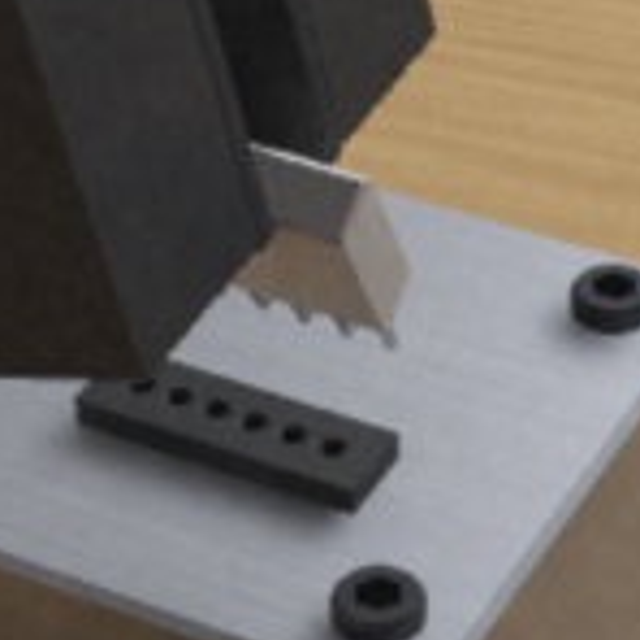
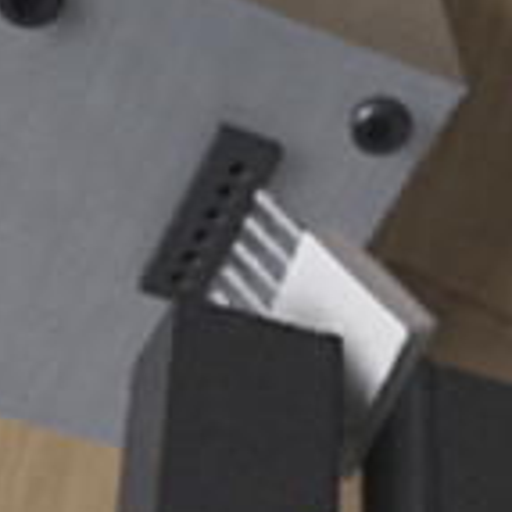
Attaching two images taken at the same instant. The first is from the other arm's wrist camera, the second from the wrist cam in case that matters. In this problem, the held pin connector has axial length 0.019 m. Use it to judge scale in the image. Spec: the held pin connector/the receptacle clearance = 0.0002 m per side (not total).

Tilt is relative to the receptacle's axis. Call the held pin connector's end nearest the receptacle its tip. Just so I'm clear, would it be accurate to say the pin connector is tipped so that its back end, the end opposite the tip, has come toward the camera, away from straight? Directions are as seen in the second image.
No

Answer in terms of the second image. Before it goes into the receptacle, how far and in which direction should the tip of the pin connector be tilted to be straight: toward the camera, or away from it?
11° away from the camera

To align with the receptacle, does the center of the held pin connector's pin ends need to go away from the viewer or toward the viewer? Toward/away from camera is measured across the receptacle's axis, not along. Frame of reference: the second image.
away

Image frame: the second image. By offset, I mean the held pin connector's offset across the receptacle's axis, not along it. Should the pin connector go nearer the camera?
No

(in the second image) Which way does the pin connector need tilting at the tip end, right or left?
Right

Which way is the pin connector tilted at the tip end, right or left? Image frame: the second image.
Left

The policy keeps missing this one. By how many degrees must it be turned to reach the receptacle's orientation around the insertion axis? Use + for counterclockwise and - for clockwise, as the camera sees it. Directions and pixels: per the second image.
-3°

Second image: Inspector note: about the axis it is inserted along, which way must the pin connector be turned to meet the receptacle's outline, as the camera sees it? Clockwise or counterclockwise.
clockwise

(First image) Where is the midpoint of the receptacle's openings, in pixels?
[235, 415]

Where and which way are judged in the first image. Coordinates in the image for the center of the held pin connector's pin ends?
[284, 308]

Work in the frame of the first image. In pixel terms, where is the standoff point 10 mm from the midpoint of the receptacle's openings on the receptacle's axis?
[225, 268]

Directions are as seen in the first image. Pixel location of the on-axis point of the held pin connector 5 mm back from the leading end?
[264, 273]

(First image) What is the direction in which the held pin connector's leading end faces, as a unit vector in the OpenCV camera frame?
[0.19, 0.14, 0.97]

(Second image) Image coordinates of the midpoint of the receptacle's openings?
[208, 226]

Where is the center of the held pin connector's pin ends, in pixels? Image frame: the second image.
[233, 258]

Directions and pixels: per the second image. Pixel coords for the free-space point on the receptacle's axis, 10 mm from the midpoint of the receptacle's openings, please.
[213, 300]

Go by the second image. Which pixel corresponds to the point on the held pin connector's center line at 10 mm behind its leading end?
[308, 336]

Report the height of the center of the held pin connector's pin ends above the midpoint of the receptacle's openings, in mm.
8.7 mm

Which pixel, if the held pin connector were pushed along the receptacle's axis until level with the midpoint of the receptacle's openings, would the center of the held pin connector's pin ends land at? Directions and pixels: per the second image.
[228, 194]

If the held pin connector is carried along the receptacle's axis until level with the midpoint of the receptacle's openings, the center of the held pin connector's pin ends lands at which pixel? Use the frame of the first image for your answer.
[290, 435]

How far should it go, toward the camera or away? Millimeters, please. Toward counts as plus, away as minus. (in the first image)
-2.1 mm
